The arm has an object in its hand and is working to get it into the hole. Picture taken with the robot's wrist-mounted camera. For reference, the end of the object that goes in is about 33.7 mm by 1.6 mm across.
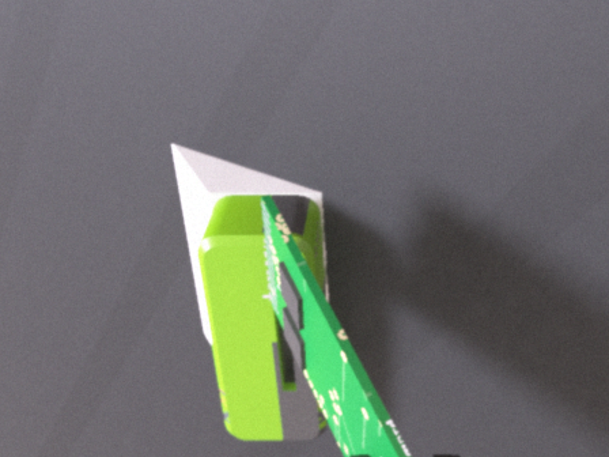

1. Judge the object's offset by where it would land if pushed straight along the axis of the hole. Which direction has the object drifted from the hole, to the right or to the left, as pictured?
It has drifted to the left.

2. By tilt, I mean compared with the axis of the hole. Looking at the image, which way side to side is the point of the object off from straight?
Left

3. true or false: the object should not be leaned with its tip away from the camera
false

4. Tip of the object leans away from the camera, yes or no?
No

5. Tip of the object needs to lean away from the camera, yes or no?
Yes

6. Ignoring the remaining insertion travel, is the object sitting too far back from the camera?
No.

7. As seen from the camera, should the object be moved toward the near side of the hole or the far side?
far
